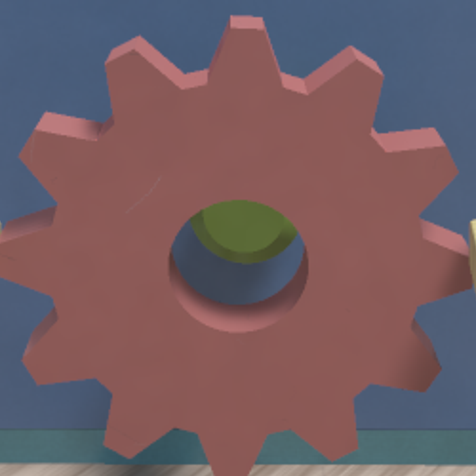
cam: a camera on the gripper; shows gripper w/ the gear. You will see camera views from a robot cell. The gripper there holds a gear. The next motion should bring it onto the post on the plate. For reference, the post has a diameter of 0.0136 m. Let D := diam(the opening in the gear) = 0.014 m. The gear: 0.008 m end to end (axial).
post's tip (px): (243, 213)
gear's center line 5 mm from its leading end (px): (238, 257)
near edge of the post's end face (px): (256, 175)
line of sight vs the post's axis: 17°
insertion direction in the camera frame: [0.02, -0.30, 0.95]
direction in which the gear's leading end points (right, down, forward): [-0.09, -0.31, 0.95]
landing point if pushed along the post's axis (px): (249, 207)
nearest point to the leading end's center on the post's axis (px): (231, 248)

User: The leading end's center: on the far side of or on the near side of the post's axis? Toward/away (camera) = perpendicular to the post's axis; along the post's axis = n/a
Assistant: near side

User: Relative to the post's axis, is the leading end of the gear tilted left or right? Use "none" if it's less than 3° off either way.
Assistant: left

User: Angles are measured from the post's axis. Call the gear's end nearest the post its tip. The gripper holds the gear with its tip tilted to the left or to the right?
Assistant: The tip is tilted to the left.
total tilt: 6°
